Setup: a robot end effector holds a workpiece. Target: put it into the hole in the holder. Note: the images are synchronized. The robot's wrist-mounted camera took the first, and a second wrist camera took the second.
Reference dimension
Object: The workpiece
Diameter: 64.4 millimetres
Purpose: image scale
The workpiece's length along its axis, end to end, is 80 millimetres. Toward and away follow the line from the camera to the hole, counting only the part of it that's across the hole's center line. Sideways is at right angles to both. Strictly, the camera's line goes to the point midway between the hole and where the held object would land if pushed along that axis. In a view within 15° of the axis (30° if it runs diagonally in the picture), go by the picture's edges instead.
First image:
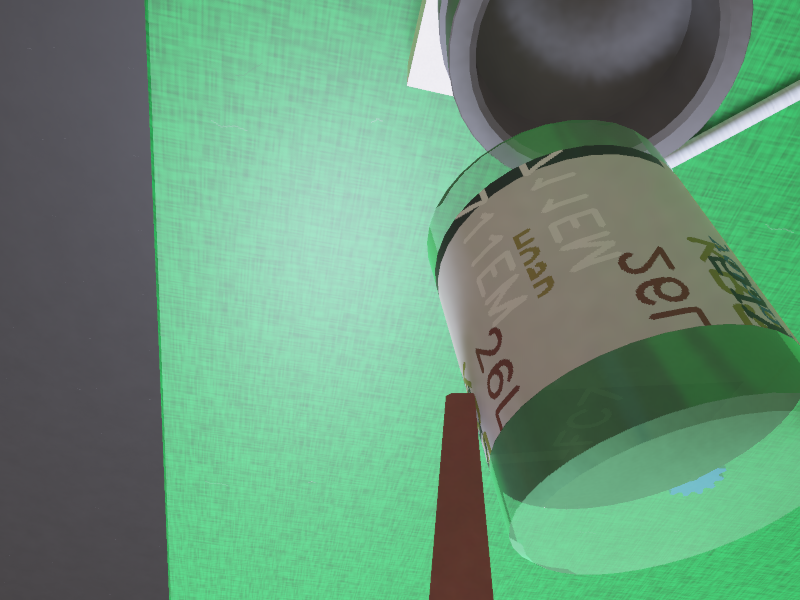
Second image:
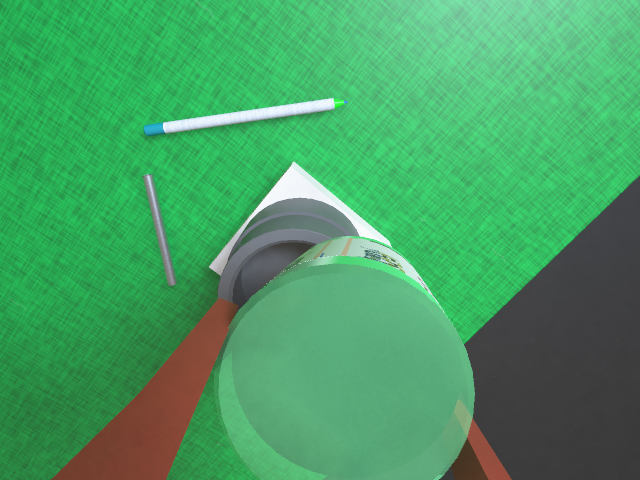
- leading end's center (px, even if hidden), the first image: (545, 223)
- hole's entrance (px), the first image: (596, 53)
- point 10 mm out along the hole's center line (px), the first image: (604, 66)
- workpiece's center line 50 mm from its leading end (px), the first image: (618, 374)
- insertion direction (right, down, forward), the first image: [0.02, -0.62, 0.78]
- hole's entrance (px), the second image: (294, 302)
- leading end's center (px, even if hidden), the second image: (352, 309)
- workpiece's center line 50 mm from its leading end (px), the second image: (345, 351)
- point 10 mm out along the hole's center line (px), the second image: (292, 311)
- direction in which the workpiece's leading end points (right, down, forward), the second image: [0.10, -0.09, 0.99]
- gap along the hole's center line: 43 mm
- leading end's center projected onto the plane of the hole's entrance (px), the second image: (347, 271)
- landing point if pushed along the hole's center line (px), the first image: (526, 149)

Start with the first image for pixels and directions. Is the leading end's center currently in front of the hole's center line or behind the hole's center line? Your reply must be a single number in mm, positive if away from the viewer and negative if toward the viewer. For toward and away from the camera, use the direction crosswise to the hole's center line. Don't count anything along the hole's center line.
19

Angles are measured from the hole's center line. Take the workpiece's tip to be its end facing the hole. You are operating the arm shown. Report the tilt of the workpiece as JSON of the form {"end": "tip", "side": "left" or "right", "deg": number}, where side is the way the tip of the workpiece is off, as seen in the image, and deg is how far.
{"end": "tip", "side": "left", "deg": 6}

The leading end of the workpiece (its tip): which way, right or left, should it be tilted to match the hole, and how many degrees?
Right, 6°

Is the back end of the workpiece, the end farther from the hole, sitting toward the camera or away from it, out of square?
Away from it

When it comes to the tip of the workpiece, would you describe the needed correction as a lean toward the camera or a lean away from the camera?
Away

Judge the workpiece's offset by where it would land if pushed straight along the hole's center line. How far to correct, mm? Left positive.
-29 mm

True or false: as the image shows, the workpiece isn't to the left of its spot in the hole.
False
